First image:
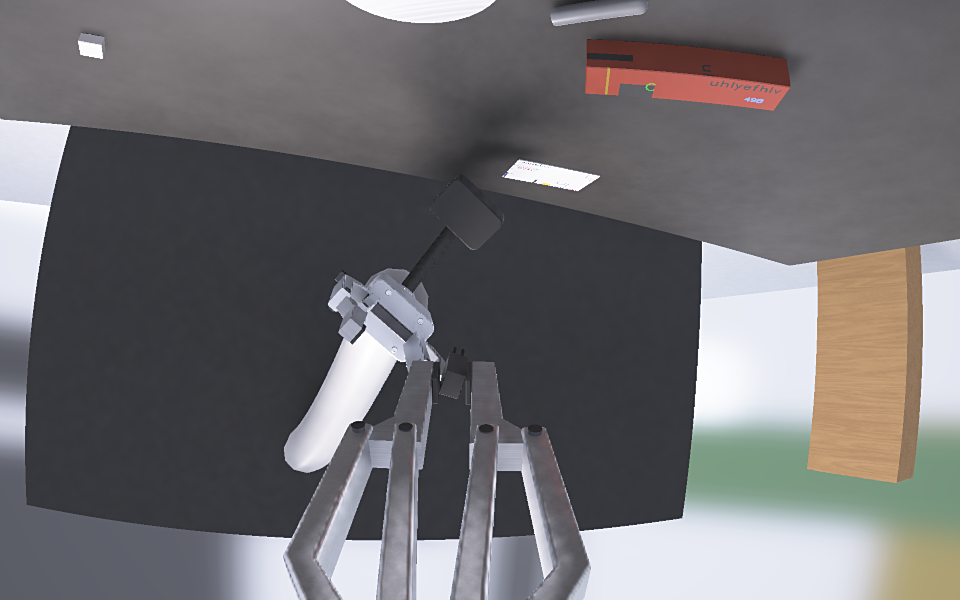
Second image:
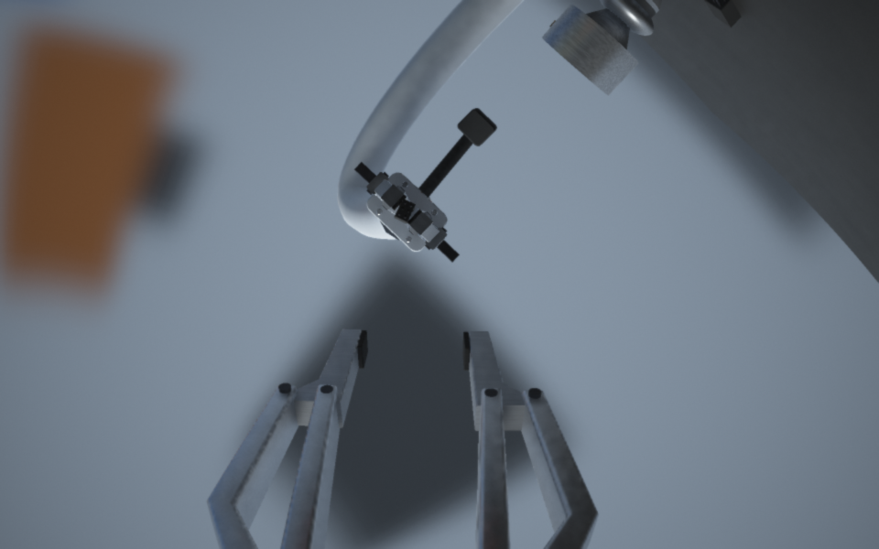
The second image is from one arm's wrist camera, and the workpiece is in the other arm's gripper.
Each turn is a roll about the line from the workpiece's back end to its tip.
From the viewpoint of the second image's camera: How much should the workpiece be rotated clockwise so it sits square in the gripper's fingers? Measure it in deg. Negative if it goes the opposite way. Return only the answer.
+17

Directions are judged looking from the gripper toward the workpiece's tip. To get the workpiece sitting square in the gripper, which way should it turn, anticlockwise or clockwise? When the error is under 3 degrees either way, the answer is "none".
anticlockwise

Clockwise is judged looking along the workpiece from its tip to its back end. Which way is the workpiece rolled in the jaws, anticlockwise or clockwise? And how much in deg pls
anticlockwise, 17 degrees
